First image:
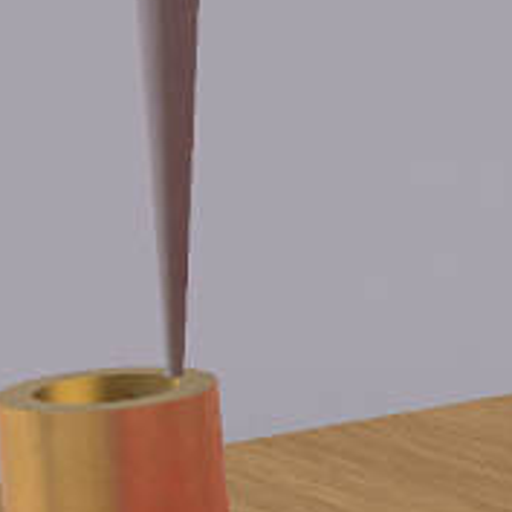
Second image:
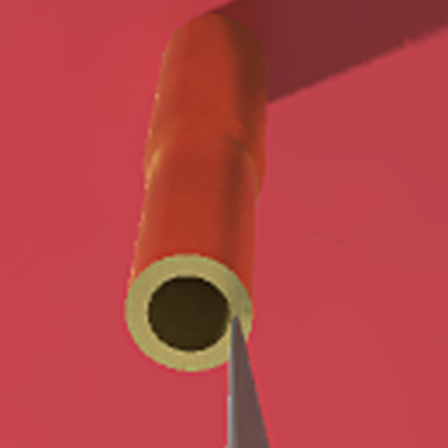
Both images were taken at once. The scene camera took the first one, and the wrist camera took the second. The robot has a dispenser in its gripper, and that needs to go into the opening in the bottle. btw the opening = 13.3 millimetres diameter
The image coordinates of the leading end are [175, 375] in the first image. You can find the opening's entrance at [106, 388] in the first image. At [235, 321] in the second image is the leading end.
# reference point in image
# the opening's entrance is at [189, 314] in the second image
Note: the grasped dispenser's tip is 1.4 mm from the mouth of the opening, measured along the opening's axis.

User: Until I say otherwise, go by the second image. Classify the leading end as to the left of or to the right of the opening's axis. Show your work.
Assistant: Leading end at [235, 321], opening at [189, 314]
Gap along the axis ≈ 1.4 mm
Pushed straight in, it lands at [236, 316]
Its miss has a component of 47.0 px to the right
Scale that way ≈ 6.31 px/mm
Offset = 47.0 / 6.31 = 7.4 mm
=> right
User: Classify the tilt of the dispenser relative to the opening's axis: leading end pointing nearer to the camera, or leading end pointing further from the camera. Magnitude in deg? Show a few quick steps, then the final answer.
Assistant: If it were straight, the dispenser would be seen about 28° from end-on
It's seen about 28° from end-on
Its rear end leans 28 - 28 = 0°
=> 0°
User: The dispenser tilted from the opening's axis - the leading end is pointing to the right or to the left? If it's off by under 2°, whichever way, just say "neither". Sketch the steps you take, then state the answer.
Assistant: Leading end at [235, 321]
30 mm back along its center line: [245, 421]
If it were straight, that would be at [230, 422]
The difference has a component of 14.8 px to the right
At about 7.06 px/mm, that's 14.8 / 7.06 = 2.1 mm
Its rear end leans asin(2.1 / 30) = 4° that way, so its leading end points to the left
=> left
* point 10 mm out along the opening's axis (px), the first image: [96, 280]
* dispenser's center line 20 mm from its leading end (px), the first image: [170, 155]
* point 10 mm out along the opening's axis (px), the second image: [185, 345]
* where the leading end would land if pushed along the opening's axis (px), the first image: [176, 391]
